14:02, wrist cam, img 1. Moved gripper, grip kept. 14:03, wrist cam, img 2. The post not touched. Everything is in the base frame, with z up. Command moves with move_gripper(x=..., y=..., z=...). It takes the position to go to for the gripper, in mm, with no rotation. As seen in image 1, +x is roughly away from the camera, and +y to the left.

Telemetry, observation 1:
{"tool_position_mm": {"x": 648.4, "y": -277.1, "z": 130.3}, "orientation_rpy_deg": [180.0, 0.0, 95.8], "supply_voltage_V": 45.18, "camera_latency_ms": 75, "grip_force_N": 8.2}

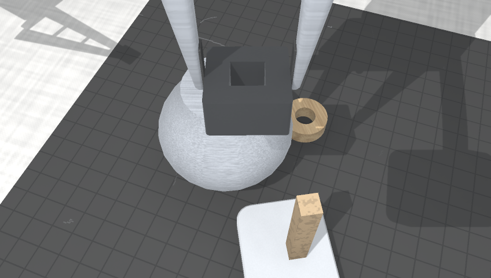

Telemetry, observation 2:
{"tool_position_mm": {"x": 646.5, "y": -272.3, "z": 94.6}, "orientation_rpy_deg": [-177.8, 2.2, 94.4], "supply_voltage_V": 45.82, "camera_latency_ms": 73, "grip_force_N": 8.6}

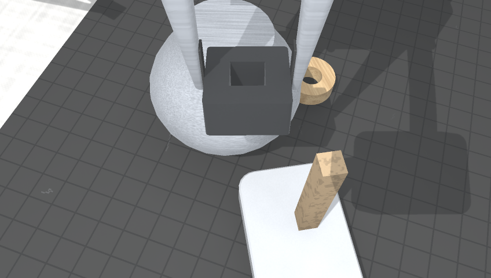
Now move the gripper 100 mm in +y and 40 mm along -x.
move_gripper(x=606.5, y=-172.3, z=94.6)
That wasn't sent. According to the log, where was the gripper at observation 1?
{"x": 648.4, "y": -277.1, "z": 130.3}
